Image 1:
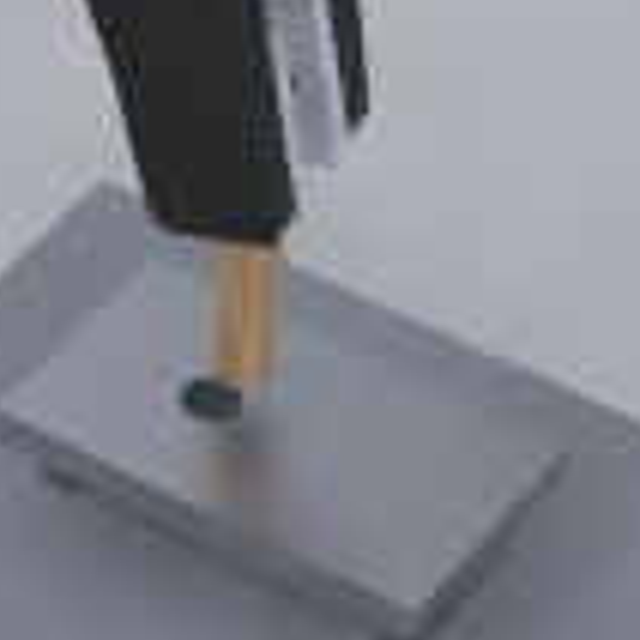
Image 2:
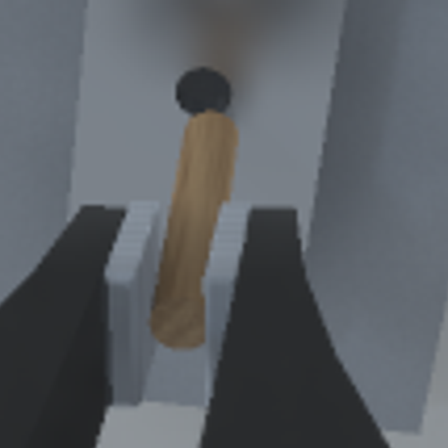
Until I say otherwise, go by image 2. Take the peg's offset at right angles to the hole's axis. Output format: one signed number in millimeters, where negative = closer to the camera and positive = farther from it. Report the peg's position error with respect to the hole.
2
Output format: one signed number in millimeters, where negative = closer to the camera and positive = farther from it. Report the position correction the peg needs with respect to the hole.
-2
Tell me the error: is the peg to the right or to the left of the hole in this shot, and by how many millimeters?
To the right, 1 millimeter
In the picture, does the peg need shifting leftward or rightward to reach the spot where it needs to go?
It needs shifting leftward.
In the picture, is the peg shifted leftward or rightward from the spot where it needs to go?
It's shifted rightward.
